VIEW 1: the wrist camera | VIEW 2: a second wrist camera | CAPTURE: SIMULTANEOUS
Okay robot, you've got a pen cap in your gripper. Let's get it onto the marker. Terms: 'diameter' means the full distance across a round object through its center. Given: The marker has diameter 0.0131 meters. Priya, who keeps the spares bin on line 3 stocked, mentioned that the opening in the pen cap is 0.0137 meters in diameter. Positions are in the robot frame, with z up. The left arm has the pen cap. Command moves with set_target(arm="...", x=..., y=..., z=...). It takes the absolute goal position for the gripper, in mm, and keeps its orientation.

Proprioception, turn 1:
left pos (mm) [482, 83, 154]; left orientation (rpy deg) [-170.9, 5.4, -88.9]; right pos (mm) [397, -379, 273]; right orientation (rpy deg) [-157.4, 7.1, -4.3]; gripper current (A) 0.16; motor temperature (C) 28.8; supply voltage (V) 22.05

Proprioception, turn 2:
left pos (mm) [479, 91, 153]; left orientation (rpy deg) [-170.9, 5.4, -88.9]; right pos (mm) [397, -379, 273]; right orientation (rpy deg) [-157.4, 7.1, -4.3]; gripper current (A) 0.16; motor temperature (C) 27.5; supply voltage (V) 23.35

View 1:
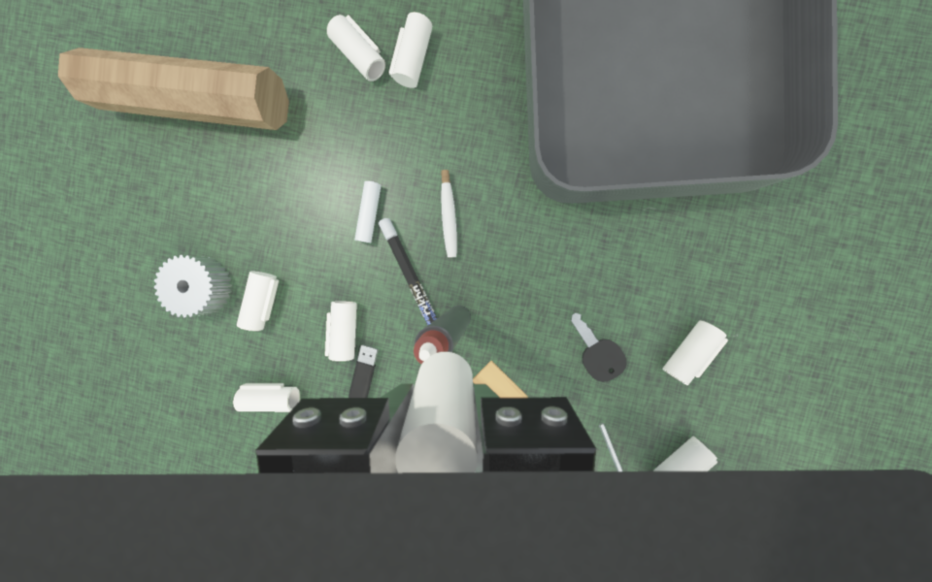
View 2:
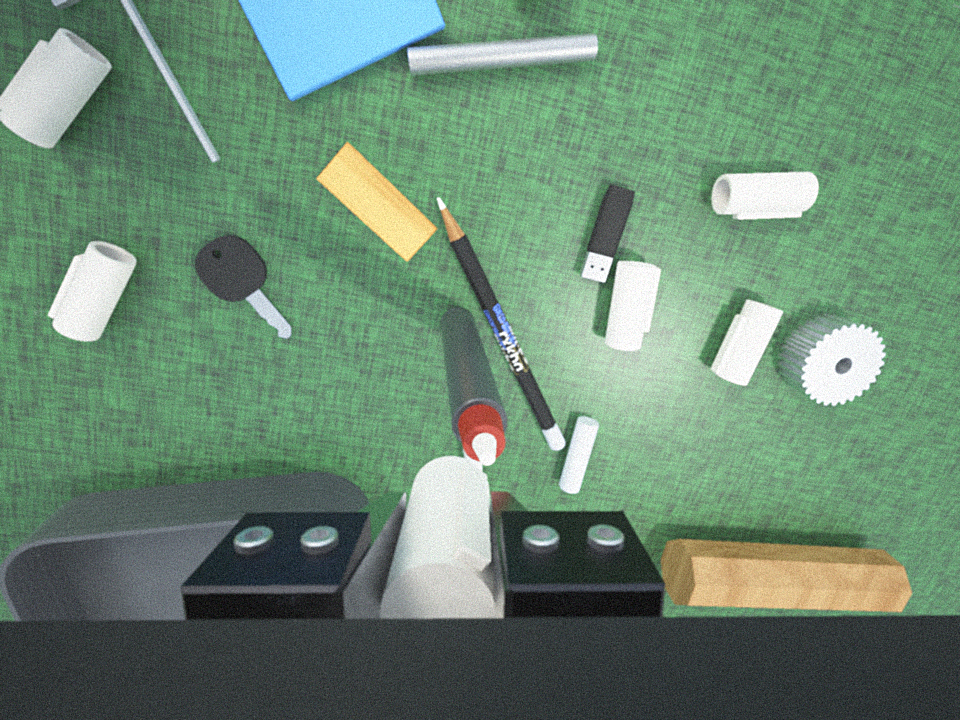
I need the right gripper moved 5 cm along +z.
set_target(arm="right", x=397, y=-379, z=323)
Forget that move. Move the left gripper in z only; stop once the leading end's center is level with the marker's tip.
set_target(arm="left", x=479, y=91, z=135)
